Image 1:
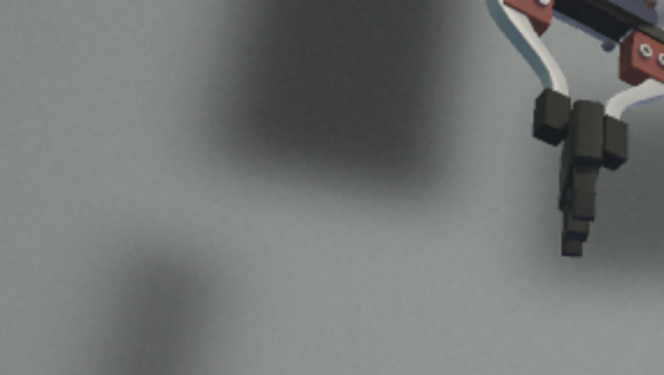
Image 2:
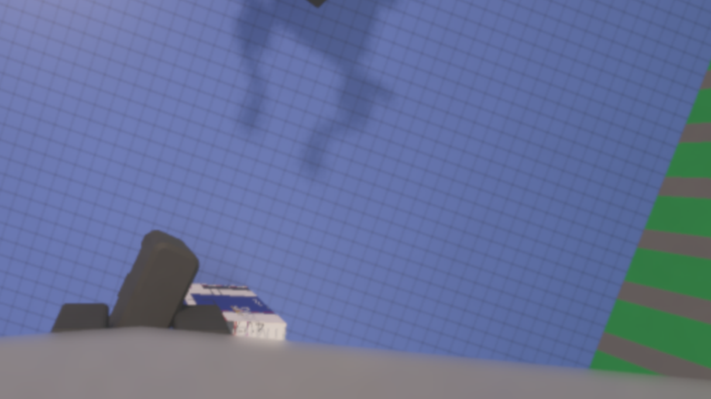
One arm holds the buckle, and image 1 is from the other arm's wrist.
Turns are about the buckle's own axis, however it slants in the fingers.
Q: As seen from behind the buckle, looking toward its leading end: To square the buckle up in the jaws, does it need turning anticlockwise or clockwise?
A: Anticlockwise
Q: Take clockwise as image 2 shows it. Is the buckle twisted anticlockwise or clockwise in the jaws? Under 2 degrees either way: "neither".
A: Clockwise
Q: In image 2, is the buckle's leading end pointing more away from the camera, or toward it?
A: Away
